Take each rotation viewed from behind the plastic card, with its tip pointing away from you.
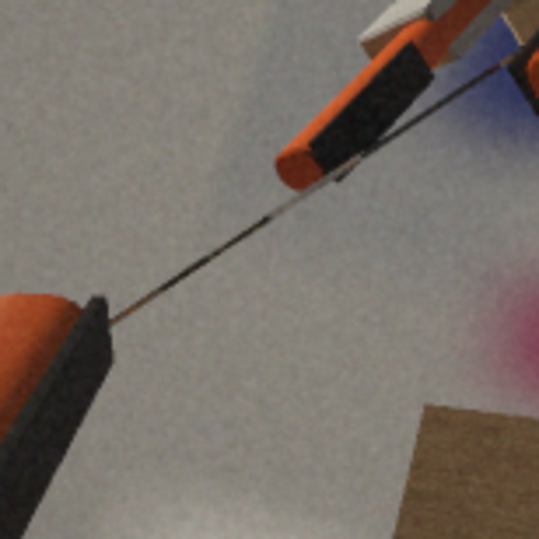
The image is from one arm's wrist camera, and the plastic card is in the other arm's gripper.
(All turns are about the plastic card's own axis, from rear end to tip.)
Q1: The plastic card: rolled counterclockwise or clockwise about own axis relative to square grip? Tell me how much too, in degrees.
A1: 10° clockwise

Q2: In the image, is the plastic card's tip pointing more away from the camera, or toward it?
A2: toward

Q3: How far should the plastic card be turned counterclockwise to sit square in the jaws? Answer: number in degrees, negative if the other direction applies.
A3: 10
